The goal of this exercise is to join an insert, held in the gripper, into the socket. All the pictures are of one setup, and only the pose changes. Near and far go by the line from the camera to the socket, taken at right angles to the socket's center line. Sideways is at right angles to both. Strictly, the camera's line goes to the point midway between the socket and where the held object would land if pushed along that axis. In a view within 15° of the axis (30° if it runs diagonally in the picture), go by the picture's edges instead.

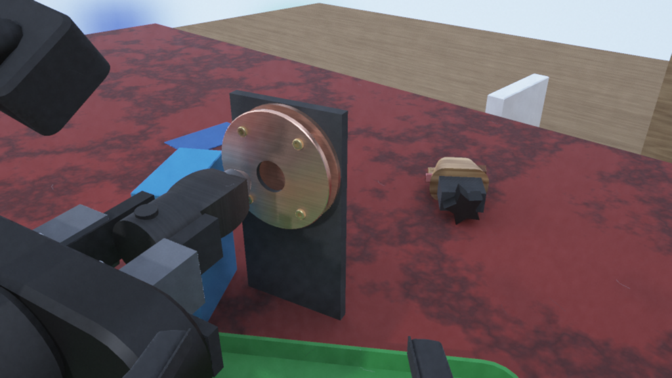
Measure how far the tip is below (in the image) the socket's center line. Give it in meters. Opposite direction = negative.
-0.0068
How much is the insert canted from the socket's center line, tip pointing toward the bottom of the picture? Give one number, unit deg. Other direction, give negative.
-0.6
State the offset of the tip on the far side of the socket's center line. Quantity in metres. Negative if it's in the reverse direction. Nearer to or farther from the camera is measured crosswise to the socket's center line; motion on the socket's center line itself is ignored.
0.0076
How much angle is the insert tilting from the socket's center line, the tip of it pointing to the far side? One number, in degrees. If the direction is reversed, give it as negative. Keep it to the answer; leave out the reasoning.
-2.0

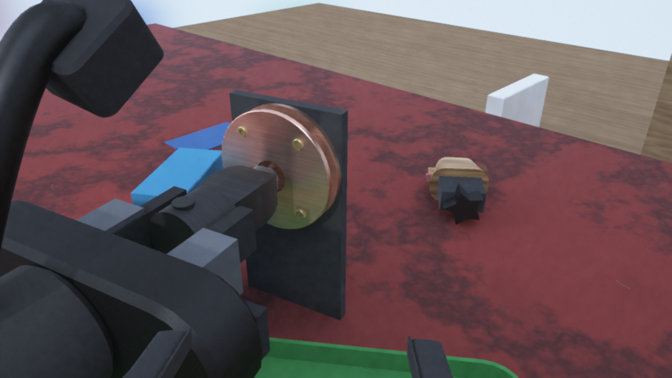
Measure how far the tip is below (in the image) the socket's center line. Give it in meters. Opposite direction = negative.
0.0000
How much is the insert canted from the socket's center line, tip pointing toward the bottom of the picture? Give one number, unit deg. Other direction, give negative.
0.0
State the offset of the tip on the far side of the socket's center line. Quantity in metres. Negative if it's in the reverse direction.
0.0000
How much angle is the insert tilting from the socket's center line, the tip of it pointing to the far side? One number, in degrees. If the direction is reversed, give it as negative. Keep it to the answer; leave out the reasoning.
0.0

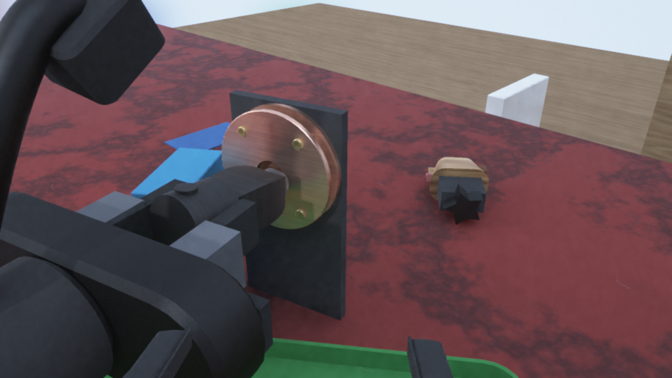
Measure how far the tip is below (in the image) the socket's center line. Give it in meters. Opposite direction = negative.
0.0053
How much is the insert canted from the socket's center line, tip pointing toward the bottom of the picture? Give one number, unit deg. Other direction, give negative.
8.6
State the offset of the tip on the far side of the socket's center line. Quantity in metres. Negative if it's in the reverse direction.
-0.0051

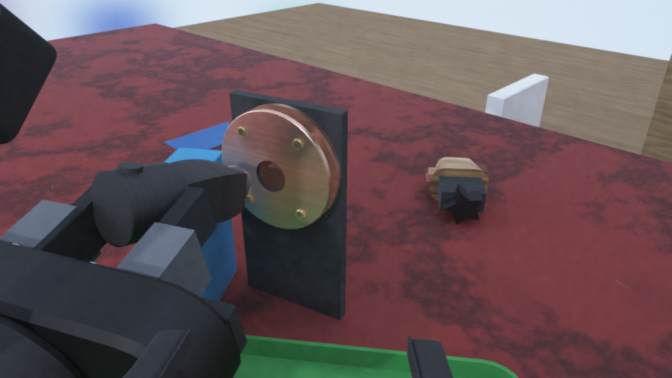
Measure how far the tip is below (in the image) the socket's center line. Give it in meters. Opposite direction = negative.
-0.0053
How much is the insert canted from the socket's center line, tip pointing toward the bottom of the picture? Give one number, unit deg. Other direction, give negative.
16.5
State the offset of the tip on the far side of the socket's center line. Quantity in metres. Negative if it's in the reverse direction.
-0.0039

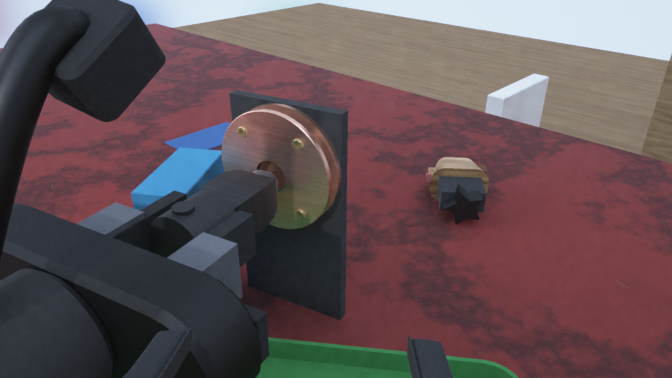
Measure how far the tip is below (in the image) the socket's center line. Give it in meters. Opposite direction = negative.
0.0016
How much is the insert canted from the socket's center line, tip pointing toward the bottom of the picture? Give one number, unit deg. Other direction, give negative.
0.0
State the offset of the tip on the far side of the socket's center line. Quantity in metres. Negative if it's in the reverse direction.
0.0016
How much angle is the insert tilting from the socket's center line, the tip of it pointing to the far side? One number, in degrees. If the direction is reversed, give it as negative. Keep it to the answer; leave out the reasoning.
0.0

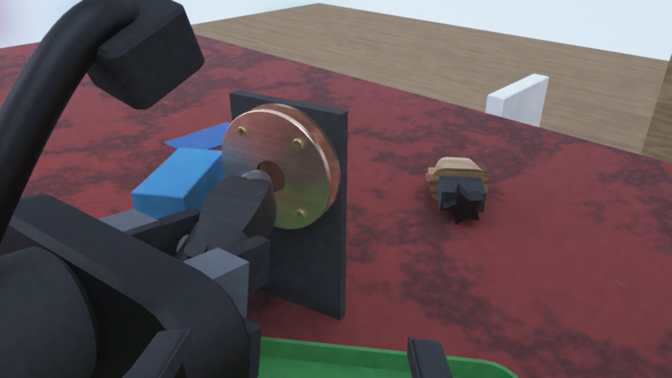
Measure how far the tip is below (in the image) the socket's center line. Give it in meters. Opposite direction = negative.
-0.0026
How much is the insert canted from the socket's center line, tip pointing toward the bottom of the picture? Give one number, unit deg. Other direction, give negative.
-19.1
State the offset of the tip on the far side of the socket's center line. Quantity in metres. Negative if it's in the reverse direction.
0.0003

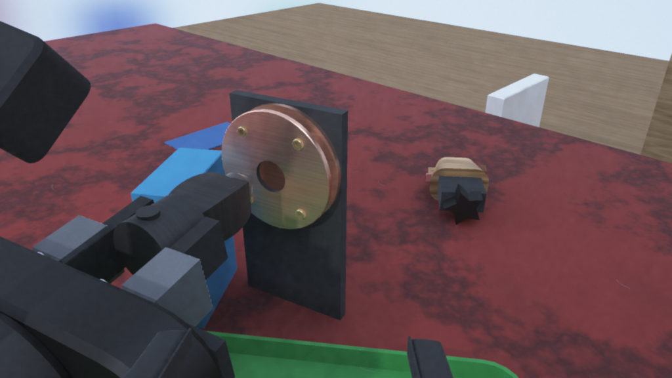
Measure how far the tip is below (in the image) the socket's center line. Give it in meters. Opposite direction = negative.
-0.0048
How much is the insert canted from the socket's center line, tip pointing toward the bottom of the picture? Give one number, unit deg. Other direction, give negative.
0.0
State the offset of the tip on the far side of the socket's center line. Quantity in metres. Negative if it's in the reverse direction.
0.0058
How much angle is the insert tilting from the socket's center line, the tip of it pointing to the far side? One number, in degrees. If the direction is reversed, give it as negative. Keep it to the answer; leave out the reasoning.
0.0

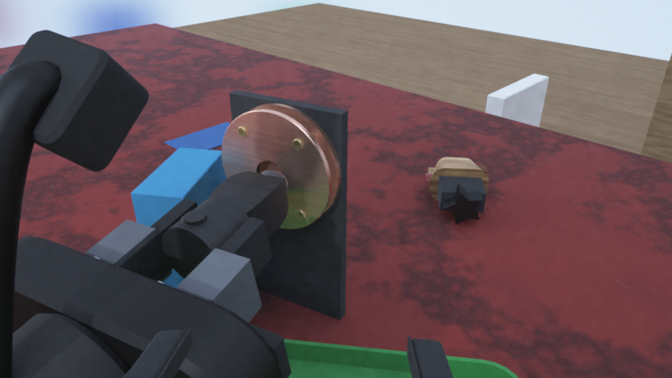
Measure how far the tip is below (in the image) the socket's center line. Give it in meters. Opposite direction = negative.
0.0042
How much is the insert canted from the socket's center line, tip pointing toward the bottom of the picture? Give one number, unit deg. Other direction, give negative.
-3.6
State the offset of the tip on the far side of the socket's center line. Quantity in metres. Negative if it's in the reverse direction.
-0.0041
